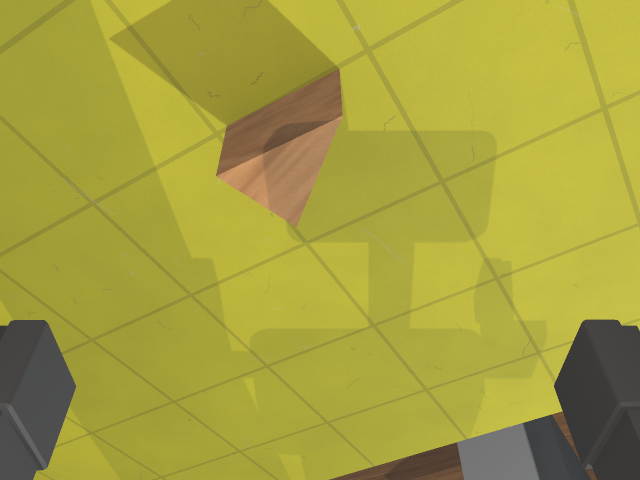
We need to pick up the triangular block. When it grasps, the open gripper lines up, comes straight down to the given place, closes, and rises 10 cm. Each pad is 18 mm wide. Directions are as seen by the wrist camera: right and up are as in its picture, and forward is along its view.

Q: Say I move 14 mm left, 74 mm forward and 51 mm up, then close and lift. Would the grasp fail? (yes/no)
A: no
